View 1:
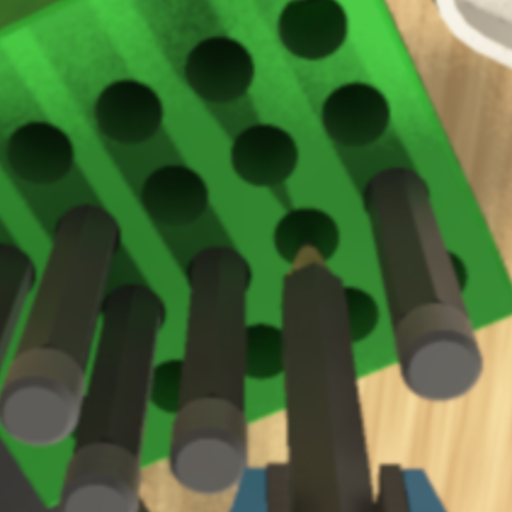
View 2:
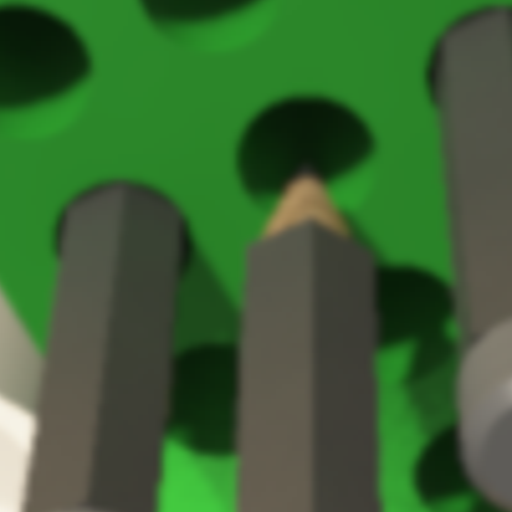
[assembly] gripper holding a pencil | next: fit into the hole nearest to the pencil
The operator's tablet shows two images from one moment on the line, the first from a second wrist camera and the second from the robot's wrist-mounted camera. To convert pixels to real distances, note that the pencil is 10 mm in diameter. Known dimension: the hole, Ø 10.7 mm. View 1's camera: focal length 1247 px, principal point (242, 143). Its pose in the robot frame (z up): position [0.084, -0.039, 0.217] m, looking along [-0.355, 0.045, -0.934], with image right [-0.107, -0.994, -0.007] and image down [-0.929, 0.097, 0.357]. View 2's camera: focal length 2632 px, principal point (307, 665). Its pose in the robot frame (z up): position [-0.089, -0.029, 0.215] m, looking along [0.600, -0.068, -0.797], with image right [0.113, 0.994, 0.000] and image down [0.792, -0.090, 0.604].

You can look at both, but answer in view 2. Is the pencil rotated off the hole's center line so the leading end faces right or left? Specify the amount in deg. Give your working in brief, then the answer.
Leading end at (307, 173)
30 mm back along its center line: (307, 384)
If it were straight, that would be at (307, 384)
The difference has a component of 0.0 px right
At about 15.46 px/mm, that's 0.0 / 15.46 = 0.0 mm
Its tail end leans asin(0.0 / 30) = 0° that way
So: 0°
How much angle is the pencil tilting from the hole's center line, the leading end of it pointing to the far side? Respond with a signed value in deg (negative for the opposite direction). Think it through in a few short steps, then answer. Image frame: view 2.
Leading end at (307, 173)
30 mm back along its center line: (307, 384)
If it were straight, that would be at (307, 384)
The difference has a component of 0.0 px to the near side
At about 13.32 px/mm, that's 0.0 / 13.32 = 0.0 mm
Its tail end leans asin(0.0 / 30) = 0° that way
So: 0
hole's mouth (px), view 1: (306, 237)
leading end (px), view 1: (307, 243)
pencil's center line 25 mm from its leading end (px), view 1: (314, 321)
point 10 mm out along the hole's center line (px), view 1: (309, 265)
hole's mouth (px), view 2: (307, 160)
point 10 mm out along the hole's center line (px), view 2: (307, 223)
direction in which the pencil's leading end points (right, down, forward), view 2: [0.00, -0.60, 0.80]
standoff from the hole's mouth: 2.2 mm
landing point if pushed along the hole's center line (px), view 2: (307, 159)
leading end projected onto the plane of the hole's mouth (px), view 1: (306, 237)
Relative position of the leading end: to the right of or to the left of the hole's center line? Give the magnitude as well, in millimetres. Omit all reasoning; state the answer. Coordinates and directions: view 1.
0.0 mm
